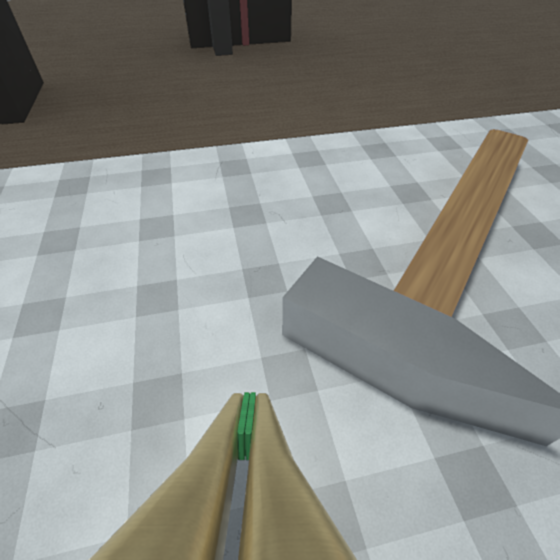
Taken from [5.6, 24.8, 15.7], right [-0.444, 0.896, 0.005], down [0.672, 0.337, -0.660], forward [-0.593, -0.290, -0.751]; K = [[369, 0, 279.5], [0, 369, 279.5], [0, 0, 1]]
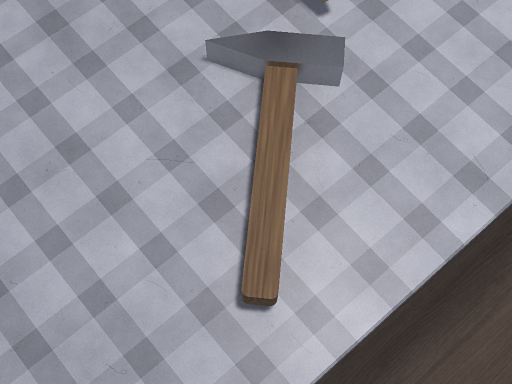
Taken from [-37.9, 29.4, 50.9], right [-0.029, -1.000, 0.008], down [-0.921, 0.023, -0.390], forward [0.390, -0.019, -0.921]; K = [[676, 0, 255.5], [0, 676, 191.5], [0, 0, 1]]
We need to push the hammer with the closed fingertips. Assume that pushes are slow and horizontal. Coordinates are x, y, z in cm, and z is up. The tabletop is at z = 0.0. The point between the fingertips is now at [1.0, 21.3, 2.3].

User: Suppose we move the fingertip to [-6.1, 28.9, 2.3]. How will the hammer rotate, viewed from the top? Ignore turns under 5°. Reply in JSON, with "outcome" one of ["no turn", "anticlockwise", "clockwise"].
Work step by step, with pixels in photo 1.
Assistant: The push goes from [250, 404] to [488, 335].
In photo 1, it goes mostly right.
The center of mass is at [400, 325]. Projected to the push's height, it's at [405, 315].
The push's line passes below the center of mass.
Pushing right, below the center of mass, turns it counterclockwise.
Answer: {"outcome": "anticlockwise"}
